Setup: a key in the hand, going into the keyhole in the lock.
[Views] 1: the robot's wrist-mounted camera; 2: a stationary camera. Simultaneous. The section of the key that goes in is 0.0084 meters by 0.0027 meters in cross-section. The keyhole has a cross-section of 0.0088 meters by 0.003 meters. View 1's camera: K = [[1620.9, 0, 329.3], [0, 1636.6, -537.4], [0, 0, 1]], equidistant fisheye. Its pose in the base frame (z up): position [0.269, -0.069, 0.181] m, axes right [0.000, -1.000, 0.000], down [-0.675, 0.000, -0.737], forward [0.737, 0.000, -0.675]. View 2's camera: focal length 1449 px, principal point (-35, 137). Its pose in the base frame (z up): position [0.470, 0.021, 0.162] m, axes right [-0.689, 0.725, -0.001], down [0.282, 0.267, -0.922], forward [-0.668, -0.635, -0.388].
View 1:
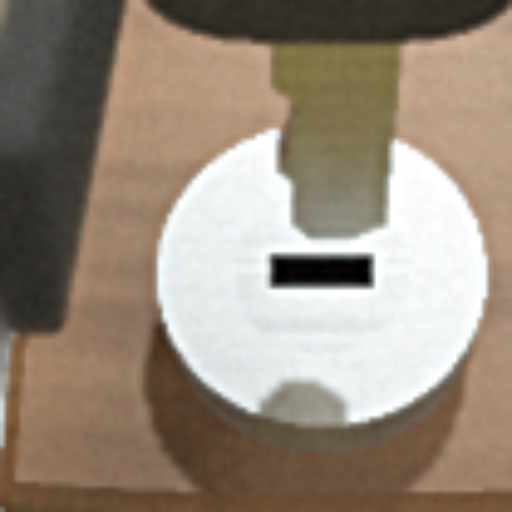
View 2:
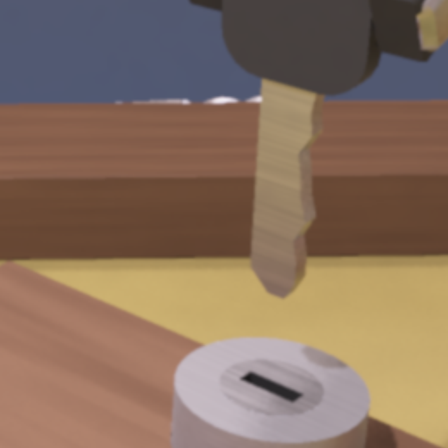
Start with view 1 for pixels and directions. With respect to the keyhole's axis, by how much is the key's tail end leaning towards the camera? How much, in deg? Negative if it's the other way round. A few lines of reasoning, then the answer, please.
Leading end at (330, 225)
30 mm back along its center line: (329, 27)
If it were straight, that would be at (330, 44)
The difference has a component of 17.7 px farther from the camera
At about 14.99 px/mm, that's 17.7 / 14.99 = 1.2 mm
Its tail end leans asin(1.2 / 30) = 2° that way, so its leading end points closer to the camera
Answer: -2
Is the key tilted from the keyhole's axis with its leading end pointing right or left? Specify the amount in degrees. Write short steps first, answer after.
Leading end at (330, 225)
30 mm back along its center line: (329, 27)
If it were straight, that would be at (330, 44)
The difference has a component of 0.1 px left
At about 17.07 px/mm, that's 0.1 / 17.07 = 0.0 mm
Its tail end leans asin(0.0 / 30) = 0° that way
Answer: 0 degrees
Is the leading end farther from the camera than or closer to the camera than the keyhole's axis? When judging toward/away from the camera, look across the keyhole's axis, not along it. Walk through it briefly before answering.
View 1: leading end at (330, 225), keyhole at (321, 270)
View 2: leading end at (280, 292), keyhole at (271, 386)
Let g be the gap along the axis, d the offset away from view 1's camera, and s the offset to the right in view 1
s ≈ 0.7 mm
In view 1 it looks 3.4 mm out along the axis: 0.33 g + 0.94 d - 0.01 s = 3.4
In view 2 it looks 12.9 mm out along the axis: 0.85 g - 0.46 d + 0.26 s = 12.9
Solving: g = 14.2 mm, d = -1.4 mm
Answer: Closer
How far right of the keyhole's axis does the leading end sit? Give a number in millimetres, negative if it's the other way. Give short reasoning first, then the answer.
Leading end at (330, 225), keyhole at (321, 270)
Gap along the axis ≈ 14.3 mm
Pushed straight in, it lands at (330, 286)
Its miss has a component of 8.7 px right
Scale that way ≈ 12.27 px/mm
Offset = 8.7 / 12.27 = 0.7 mm
Answer: 0.7
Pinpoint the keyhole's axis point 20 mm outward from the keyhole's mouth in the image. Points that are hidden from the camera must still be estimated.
(320, 180)
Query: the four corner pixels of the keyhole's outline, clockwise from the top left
(267, 253), (374, 253), (375, 287), (267, 287)
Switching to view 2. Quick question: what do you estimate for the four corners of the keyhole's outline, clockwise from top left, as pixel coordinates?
(238, 379), (250, 371), (304, 394), (292, 403)
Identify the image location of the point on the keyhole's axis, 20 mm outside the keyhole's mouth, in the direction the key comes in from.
(283, 260)
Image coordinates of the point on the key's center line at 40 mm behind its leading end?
(300, 16)
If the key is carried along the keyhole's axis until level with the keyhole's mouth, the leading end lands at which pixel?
(272, 381)
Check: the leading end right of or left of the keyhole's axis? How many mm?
Right, 0.1 mm
